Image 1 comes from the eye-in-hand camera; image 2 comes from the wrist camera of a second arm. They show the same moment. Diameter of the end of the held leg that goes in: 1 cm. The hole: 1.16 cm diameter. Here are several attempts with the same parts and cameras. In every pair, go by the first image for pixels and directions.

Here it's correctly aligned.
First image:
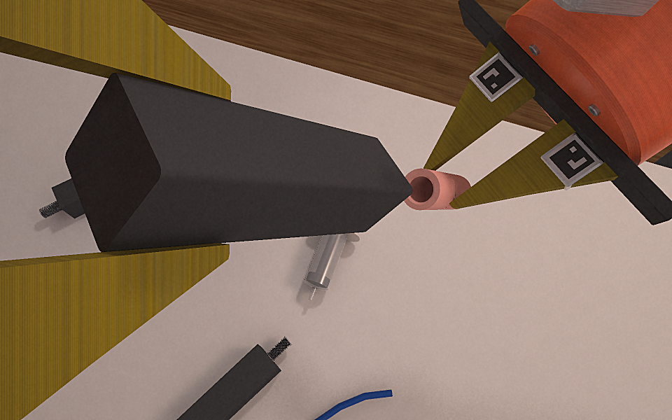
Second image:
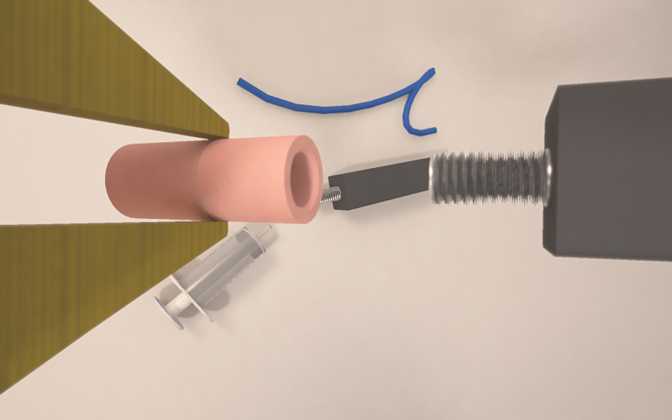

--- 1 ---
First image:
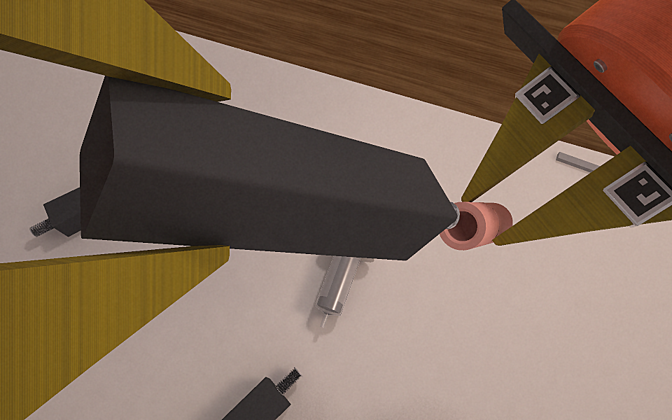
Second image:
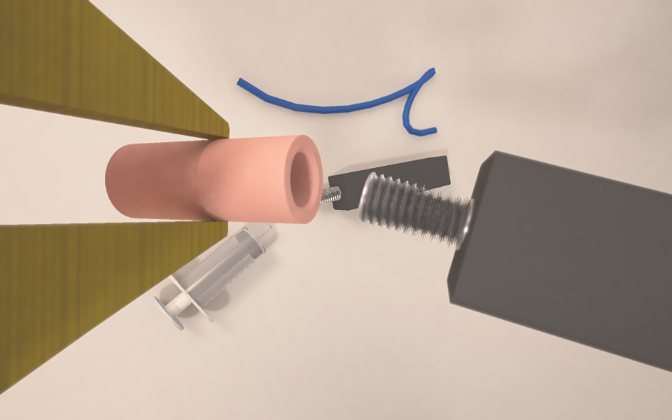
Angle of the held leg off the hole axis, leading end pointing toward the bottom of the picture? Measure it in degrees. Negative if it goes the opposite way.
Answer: 8
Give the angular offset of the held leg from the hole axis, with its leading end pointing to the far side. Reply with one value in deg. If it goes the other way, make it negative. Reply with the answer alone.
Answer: -15
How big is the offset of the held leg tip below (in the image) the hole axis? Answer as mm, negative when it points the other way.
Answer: -4
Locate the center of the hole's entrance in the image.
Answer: x=461, y=226
